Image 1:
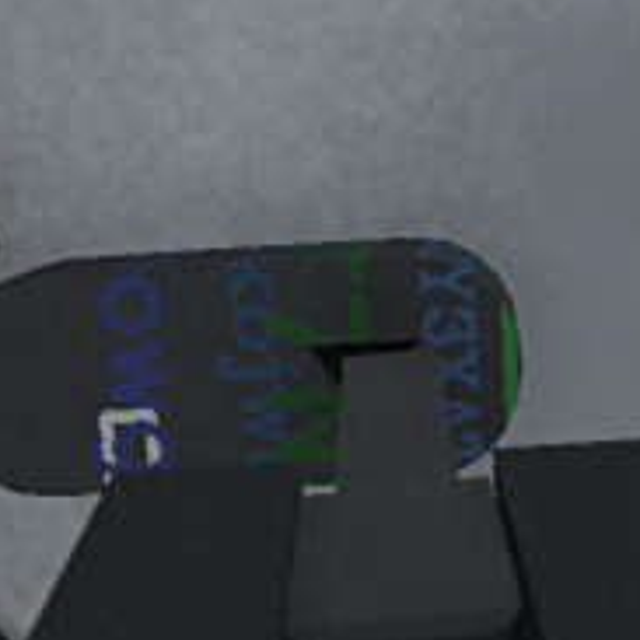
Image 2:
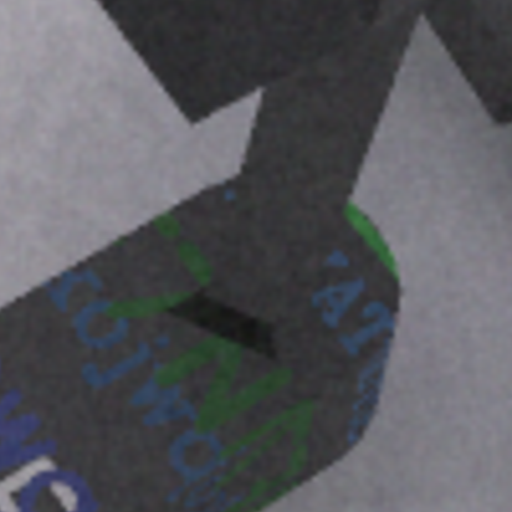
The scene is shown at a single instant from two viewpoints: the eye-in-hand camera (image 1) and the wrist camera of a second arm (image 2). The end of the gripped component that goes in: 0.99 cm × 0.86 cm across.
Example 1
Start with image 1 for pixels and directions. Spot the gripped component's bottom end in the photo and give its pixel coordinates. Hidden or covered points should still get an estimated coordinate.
(391, 377)
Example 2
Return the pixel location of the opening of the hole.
(365, 373)
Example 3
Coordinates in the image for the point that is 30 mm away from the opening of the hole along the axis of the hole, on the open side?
(340, 428)
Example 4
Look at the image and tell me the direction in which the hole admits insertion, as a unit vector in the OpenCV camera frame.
[0.02, -0.20, 0.98]
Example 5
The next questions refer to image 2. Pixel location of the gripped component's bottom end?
(262, 293)
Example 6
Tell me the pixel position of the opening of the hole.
(235, 307)
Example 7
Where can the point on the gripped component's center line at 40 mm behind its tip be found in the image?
(332, 80)
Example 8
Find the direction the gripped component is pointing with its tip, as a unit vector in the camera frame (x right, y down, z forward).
[-0.12, 0.47, 0.87]
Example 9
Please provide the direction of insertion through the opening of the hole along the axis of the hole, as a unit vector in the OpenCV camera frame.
[-0.02, 0.48, 0.88]
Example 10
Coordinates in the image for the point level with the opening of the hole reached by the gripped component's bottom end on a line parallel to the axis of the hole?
(261, 296)
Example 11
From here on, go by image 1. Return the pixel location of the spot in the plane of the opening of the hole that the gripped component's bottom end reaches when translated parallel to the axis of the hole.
(392, 376)
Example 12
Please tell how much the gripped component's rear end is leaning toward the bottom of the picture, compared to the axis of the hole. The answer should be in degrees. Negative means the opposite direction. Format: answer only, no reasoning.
3
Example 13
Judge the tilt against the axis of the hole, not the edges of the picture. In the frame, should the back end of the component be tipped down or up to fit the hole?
up
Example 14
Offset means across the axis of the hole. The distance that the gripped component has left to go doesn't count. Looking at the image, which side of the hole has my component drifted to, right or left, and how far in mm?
Right, 3 mm
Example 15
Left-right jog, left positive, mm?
3 mm
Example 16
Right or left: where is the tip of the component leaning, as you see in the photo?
left
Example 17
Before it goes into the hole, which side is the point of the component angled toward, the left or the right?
It's angled toward the left.
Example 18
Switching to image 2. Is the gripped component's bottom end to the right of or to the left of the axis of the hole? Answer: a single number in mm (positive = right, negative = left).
3
